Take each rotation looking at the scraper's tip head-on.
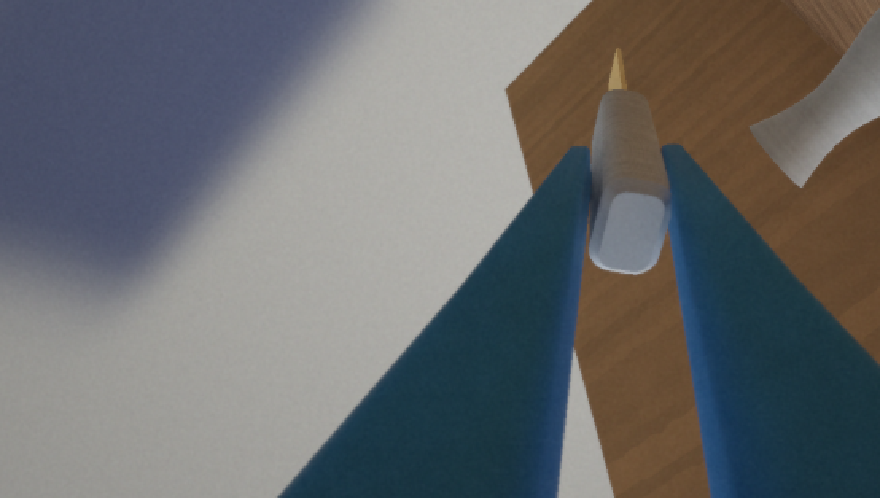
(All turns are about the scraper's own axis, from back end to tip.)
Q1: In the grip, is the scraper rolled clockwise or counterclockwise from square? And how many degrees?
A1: Counterclockwise, 14°

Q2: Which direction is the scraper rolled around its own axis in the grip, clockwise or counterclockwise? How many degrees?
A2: Counterclockwise, 14°
